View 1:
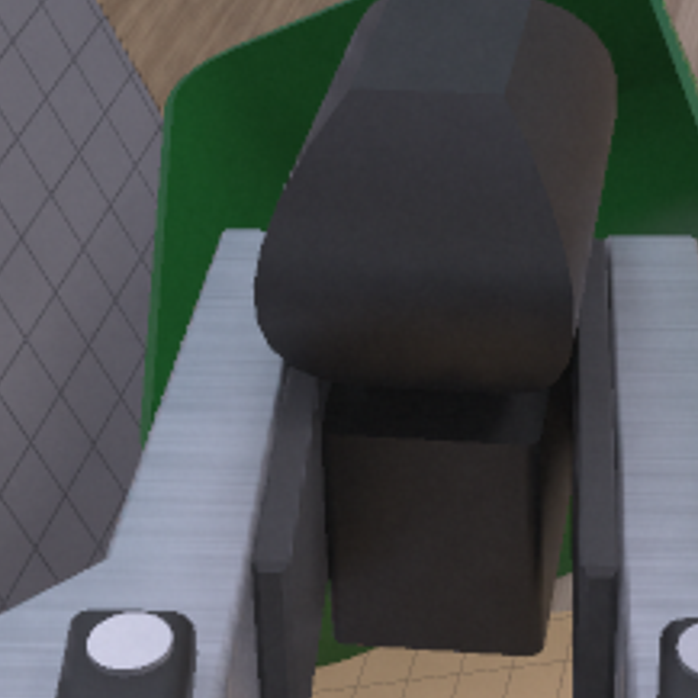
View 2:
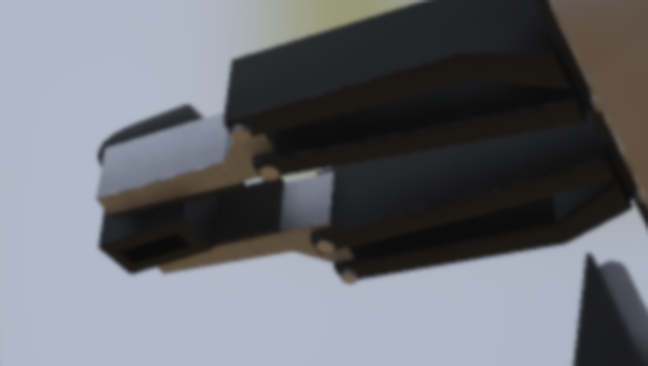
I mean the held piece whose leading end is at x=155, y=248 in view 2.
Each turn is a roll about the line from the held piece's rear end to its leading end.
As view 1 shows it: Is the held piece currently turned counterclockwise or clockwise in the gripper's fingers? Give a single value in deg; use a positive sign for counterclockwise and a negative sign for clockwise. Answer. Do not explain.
-6

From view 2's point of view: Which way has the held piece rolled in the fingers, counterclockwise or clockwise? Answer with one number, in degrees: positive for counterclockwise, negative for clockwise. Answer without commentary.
+6

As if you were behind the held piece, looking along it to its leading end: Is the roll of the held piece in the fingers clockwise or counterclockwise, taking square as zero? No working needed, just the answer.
Clockwise
